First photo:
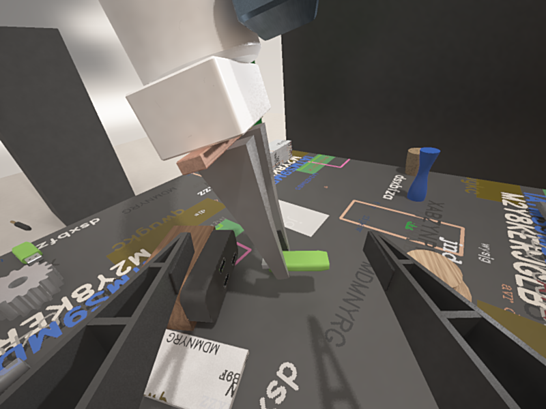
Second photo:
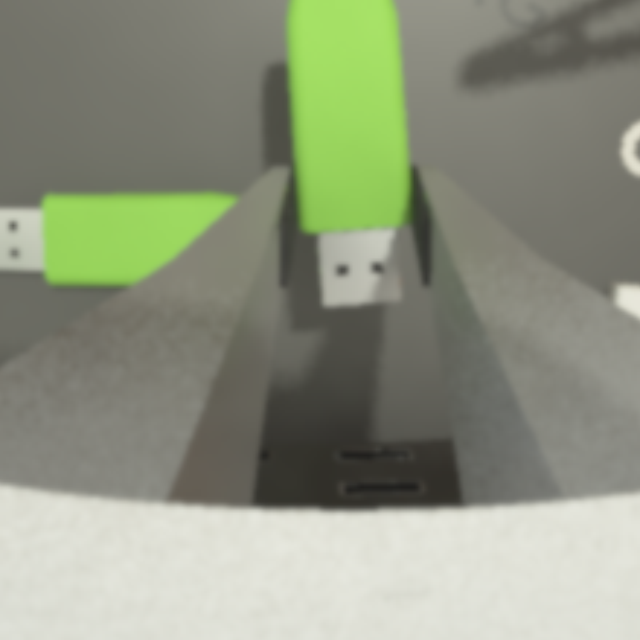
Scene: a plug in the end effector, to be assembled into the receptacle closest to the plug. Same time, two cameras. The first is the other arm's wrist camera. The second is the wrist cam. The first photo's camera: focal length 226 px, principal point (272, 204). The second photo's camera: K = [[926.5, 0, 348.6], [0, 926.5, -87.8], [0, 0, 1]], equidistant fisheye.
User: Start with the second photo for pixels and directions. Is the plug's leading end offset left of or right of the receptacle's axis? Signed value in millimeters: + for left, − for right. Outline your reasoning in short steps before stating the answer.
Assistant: Tip at (362, 302), receptacle at (381, 488)
Gap along the axis ≈ 32.9 mm
Pushed straight in, it lands at (364, 495)
Its miss has a component of 17.6 px left
Scale that way ≈ 6.25 px/mm
Offset = 17.6 / 6.25 = 2.8 mm
=> 2.8
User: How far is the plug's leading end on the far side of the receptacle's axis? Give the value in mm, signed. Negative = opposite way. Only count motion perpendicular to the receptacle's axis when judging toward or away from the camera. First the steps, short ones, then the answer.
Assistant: The second photo: tip at (362, 302), receptacle at (381, 488)
The first photo: tip at (262, 261), receptacle at (222, 265)
Let g be the gap along the axis, d the offset away from the second photo's camera, and s the offset to the right in the second photo
s ≈ -2.8 mm
In the second photo it looks 29.5 mm out along the axis: 0.93 g + 0.36 d = 29.5
In the first photo it looks -4.3 mm across the axis (down is positive): 0.72 d + 0.7 s = -4.3
Solving: g = 33.0 mm, d = -3.2 mm
=> -3.2
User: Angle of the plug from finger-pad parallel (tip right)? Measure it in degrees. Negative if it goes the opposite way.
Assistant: 4
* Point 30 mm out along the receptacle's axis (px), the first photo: (258, 266)
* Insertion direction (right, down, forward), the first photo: [-0.99, 0.01, 0.14]
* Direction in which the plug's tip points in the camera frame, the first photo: [-1.00, 0.03, 0.09]
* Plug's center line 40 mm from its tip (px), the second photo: (343, 50)
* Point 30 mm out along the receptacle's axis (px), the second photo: (380, 316)
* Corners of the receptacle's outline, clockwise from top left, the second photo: (342, 484), (418, 481), (421, 491), (343, 494)
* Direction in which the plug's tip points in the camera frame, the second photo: [0.07, 0.97, -0.25]
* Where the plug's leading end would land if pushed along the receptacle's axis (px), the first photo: (222, 260)
